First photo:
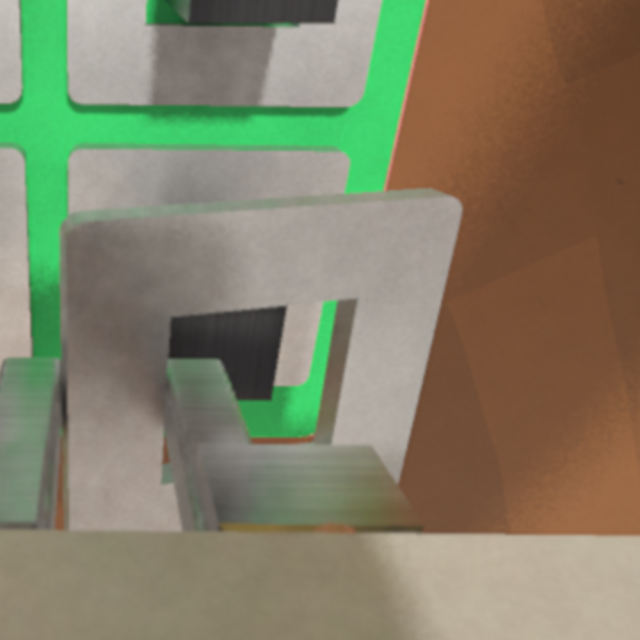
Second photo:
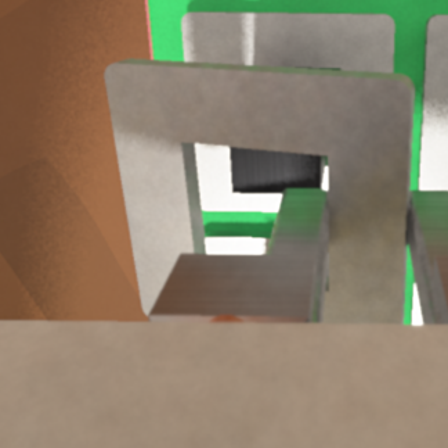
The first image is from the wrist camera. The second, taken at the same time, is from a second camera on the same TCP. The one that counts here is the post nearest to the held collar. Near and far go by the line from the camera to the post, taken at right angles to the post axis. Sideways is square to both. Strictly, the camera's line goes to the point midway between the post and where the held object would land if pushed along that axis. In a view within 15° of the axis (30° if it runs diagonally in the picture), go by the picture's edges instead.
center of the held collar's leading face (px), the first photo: [242, 378]
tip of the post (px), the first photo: [221, 353]
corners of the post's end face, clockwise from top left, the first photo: [167, 302], [287, 303], [271, 401], [160, 399]
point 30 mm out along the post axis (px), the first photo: [255, 463]
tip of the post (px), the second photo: [275, 151]
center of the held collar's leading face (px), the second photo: [266, 207]
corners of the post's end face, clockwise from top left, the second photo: [226, 105], [321, 106], [321, 194], [231, 193]
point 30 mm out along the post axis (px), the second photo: [252, 202]
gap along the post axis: 17 mm
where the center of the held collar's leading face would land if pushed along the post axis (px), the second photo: [277, 177]
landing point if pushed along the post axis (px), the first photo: [224, 323]

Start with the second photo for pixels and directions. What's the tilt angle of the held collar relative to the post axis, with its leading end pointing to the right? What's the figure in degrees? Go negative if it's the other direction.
10.8

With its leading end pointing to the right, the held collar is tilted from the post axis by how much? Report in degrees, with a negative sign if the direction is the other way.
10.8

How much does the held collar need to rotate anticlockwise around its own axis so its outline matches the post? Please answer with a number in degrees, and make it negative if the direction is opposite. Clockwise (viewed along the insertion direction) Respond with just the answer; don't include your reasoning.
0.0

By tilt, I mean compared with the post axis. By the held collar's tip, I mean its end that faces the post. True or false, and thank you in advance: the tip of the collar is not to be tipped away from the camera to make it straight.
False

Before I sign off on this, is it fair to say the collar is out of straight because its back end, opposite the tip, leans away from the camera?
Yes

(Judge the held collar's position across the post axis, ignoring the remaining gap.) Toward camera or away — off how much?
6 mm away from the camera.

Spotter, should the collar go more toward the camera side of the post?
Yes

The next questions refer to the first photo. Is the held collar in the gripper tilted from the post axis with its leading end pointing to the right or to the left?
left
